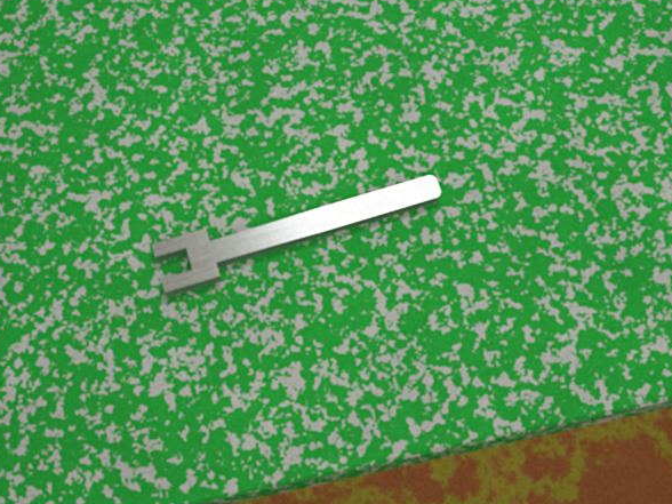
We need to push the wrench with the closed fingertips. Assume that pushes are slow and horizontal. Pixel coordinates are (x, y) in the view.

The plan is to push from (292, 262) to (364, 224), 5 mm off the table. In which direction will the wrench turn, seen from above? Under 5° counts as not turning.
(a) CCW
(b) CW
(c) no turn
c
